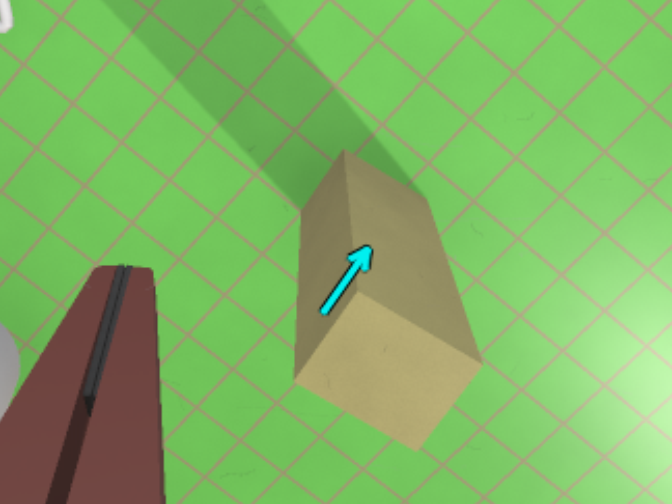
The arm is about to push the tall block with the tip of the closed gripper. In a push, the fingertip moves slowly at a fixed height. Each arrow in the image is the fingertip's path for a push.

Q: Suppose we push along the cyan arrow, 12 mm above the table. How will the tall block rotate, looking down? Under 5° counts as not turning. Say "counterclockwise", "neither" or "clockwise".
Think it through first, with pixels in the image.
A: The push goes from (324, 311) to (367, 249).
In the image, it goes mostly up.
The center of mass is at (373, 272). Projected to the push's height, it's at (365, 217).
The push's line passes right of the center of mass.
Pushing up, right of the center of mass, turns it counterclockwise.
Answer: counterclockwise
